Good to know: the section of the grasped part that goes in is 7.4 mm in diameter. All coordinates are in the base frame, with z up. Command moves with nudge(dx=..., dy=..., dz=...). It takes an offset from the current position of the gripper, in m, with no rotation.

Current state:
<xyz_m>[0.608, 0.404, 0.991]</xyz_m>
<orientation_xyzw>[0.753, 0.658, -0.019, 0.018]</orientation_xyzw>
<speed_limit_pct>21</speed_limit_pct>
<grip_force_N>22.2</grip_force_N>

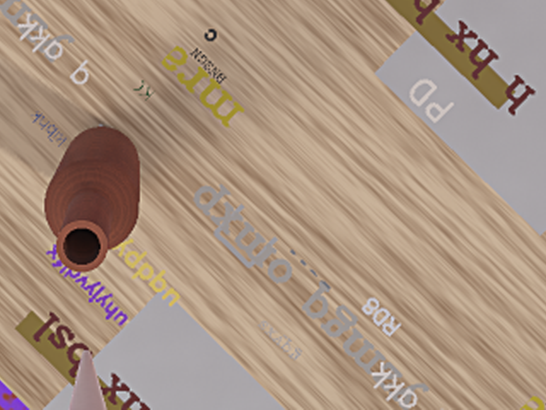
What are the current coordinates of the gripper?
[0.608, 0.404, 0.991]
